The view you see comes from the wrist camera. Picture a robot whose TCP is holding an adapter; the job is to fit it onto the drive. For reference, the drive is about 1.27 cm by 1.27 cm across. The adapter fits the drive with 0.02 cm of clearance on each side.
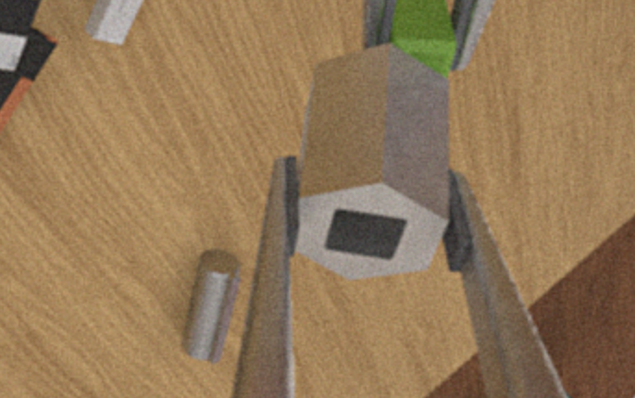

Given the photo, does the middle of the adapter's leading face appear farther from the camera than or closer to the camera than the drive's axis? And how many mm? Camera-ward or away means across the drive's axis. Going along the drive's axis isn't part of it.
Farther, 3 mm
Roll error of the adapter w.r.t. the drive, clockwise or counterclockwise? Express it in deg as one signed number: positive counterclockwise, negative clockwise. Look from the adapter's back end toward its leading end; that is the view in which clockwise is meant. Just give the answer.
-2
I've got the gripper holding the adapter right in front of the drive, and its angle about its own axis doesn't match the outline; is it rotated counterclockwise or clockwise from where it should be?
It's rotated 2° clockwise from where it should be.
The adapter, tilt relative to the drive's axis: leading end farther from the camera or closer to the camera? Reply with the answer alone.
Closer
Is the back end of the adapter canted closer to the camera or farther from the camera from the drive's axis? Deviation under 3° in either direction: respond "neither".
Farther
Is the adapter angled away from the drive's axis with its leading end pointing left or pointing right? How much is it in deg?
Right, 8°
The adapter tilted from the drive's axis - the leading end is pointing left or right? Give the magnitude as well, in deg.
Right, 8°
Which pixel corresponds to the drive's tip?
(419, 71)
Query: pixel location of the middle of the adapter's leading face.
(374, 96)
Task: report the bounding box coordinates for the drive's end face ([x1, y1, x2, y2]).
[388, 48, 452, 92]
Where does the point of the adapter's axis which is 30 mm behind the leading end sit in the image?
(366, 206)
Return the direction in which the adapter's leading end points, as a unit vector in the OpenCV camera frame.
[0.23, -0.77, 0.59]
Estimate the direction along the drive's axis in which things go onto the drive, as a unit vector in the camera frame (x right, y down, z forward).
[0.14, -0.70, 0.70]
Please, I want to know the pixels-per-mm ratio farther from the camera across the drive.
3.9
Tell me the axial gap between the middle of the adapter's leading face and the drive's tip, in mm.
2 mm
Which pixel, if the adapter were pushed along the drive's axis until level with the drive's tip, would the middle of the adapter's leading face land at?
(373, 89)
